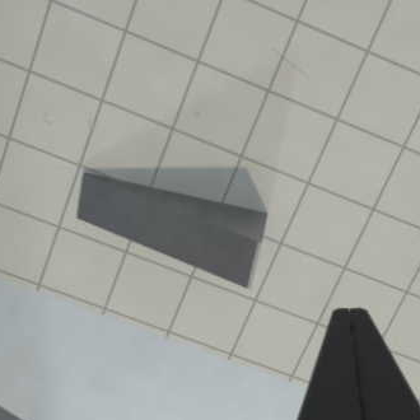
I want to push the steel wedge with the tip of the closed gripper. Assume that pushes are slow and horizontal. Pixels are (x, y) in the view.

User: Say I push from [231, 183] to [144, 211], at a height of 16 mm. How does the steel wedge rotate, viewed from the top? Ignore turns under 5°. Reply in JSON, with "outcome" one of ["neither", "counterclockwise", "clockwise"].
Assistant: {"outcome": "counterclockwise"}
